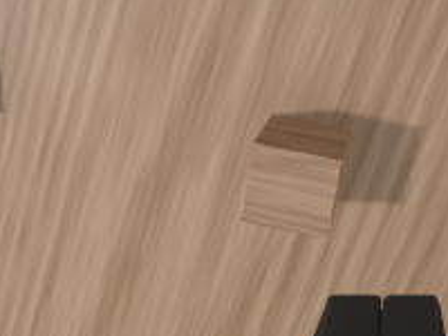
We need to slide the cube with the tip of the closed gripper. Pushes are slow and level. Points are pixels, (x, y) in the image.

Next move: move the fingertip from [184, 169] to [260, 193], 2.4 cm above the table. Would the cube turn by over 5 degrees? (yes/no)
yes
